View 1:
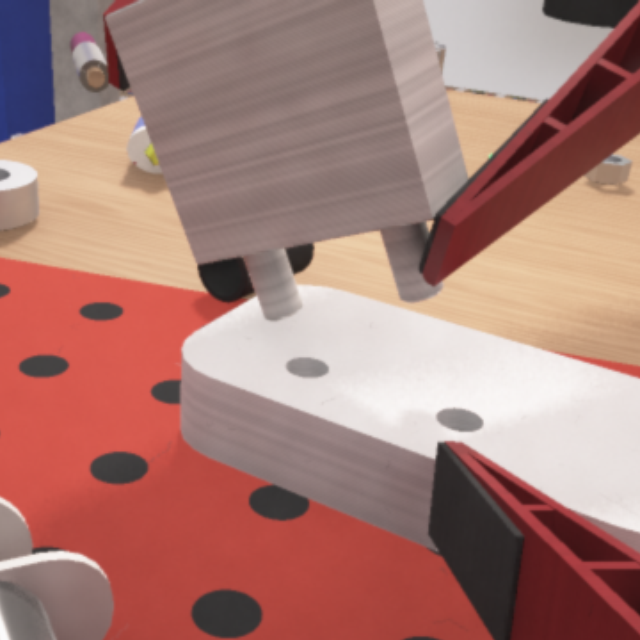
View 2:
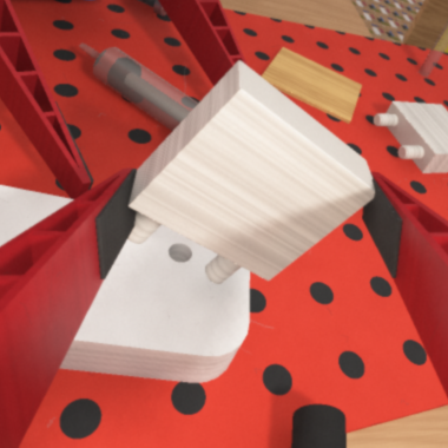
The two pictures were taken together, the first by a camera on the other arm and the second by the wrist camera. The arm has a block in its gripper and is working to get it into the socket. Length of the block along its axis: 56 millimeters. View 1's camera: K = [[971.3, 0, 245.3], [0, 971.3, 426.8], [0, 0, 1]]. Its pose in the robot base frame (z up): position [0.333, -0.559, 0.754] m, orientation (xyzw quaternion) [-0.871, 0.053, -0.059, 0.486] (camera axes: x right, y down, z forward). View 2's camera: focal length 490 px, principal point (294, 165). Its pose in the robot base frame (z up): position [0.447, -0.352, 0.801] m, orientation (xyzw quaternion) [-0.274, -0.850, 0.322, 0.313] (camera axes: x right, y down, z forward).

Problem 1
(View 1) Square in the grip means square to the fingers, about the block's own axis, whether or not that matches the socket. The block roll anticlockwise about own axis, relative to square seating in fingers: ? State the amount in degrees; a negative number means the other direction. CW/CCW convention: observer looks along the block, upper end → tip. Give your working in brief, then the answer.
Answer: Across its tip, its midline runs from (269, 316) to (442, 292)
Square in the fingers, that would run from (272, 313) to (439, 295)
So it's rolled about 4° anticlockwise
So: 4
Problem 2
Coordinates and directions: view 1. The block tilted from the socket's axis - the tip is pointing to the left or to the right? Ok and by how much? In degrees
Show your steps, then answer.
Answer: Tip at (350, 305)
30 mm back along its center line: (295, 131)
If it were straight, that would be at (370, 126)
The difference has a component of 75.8 px to the left
At about 6.38 px/mm, that's 75.8 / 6.38 = 11.9 mm
Its upper end leans asin(11.9 / 30) = 23° that way, so its tip points to the right
So: 23° right
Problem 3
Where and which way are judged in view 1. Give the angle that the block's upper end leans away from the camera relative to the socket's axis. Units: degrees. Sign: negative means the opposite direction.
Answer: 5
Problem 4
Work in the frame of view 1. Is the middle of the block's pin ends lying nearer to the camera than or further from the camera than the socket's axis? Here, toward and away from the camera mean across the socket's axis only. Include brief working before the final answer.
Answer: View 1: tip at (350, 305), socket at (380, 392)
View 2: tip at (175, 255), socket at (135, 244)
Let g be the gap along the axis, d the offset away from view 1's camera, and s the offset to the right in view 1
s ≈ -6.9 mm
In view 1 it looks 14.0 mm out along the axis: 0.88 g + 0.48 d + 0.01 s = 14.0
In view 2 it looks -0.8 mm out along the axis: 0.63 g - 0.71 d - 0.33 s = -0.8
Solving: g = 9.2 mm, d = 12.5 mm
So: Further
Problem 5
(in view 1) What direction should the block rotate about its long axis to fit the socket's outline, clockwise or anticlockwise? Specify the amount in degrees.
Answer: 0°
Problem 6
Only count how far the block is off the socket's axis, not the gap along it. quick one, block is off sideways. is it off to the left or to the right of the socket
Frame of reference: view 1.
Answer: to the left
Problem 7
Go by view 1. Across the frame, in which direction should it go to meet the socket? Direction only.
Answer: right
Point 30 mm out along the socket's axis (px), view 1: (405, 215)
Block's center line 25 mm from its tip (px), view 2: (230, 204)
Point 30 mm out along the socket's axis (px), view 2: (153, 175)
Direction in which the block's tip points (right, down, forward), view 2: [-0.69, 0.62, 0.37]
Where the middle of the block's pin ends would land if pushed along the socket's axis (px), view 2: (168, 274)
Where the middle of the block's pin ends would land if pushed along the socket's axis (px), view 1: (344, 353)
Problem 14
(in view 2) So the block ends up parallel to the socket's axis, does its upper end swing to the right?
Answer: No
